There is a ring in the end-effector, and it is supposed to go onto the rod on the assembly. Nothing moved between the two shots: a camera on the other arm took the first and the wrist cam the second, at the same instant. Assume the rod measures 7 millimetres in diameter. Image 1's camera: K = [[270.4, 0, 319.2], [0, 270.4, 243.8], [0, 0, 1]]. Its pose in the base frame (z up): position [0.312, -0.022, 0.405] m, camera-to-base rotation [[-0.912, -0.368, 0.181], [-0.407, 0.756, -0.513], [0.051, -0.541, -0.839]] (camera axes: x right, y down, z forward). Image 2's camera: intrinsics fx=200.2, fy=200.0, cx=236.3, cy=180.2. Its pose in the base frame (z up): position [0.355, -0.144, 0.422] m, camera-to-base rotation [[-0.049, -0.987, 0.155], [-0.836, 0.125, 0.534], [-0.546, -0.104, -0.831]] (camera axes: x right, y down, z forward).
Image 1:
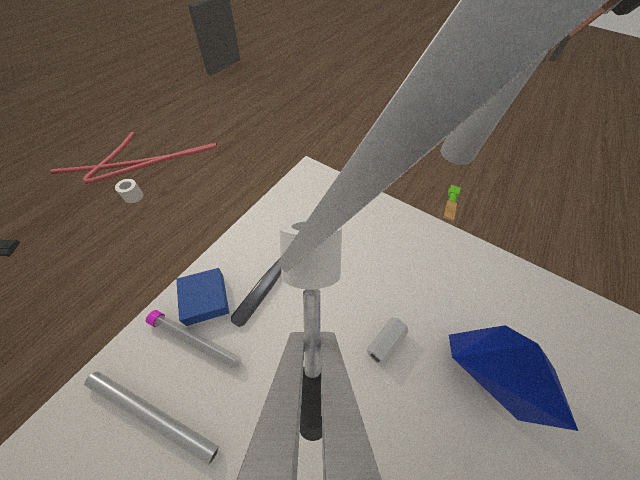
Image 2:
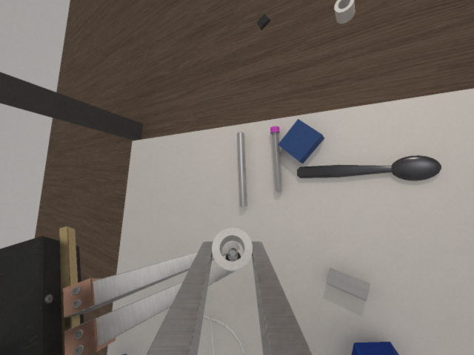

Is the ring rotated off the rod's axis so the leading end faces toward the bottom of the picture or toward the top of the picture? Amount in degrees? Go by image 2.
0 degrees
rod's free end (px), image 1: [311, 288]
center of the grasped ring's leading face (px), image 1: [311, 275]
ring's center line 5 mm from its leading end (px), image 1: [311, 263]
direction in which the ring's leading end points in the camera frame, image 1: [0.00, 0.94, 0.33]
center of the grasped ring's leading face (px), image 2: [232, 251]
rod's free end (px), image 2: [232, 252]
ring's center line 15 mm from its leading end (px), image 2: [232, 249]
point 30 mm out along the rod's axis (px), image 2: [232, 247]
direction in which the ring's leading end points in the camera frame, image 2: [-0.01, 0.43, 0.90]
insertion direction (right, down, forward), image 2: [-0.01, 0.43, 0.90]
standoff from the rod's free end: 5.8 mm
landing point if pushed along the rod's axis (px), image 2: [232, 252]
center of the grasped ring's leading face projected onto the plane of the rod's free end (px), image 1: [311, 288]
